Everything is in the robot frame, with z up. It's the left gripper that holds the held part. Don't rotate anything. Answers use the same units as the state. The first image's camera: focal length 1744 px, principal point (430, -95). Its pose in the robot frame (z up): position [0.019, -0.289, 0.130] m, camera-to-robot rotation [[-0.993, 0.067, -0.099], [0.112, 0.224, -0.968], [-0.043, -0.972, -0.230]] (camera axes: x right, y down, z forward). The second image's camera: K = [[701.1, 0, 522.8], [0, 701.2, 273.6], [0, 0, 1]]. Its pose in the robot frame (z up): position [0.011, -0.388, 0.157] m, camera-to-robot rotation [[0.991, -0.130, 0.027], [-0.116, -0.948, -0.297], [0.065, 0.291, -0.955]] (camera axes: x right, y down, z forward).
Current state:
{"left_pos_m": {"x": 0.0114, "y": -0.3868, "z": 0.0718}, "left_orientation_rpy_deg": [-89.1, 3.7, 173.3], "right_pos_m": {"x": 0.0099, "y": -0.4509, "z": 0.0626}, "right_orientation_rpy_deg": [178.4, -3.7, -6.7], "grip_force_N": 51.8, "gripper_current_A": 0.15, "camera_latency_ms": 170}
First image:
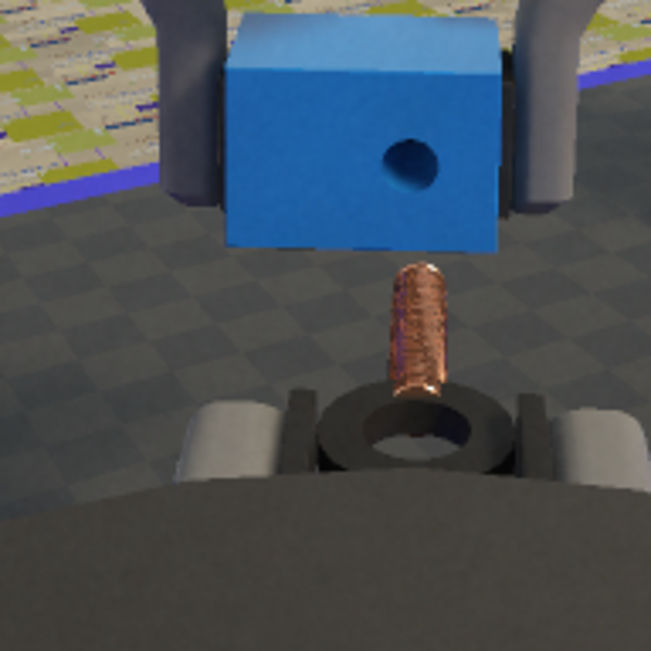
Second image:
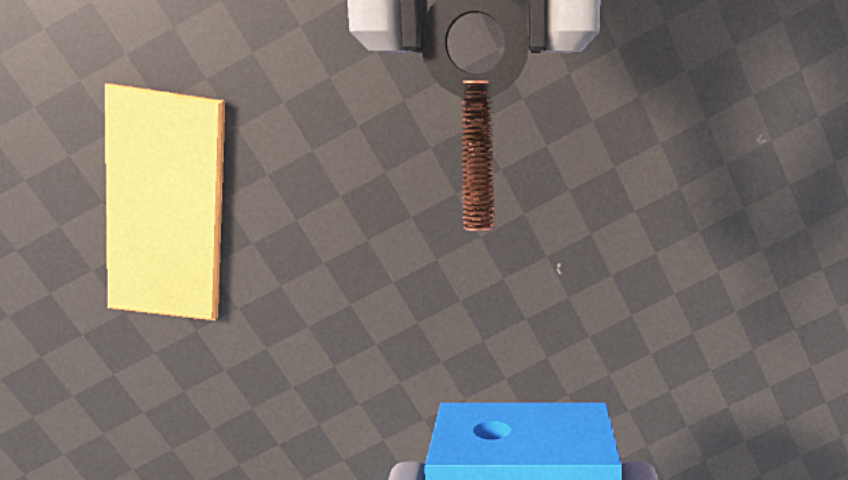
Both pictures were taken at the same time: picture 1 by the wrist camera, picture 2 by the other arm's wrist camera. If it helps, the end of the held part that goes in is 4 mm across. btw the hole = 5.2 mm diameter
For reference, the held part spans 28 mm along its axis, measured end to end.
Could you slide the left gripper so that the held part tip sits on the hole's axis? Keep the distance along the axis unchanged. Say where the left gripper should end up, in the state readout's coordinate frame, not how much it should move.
{"x": 0.0127, "y": -0.3870, "z": 0.0692}
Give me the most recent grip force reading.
51.8 N
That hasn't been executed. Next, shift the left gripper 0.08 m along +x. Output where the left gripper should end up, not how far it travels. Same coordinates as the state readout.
{"x": 0.0914, "y": -0.3868, "z": 0.0718}
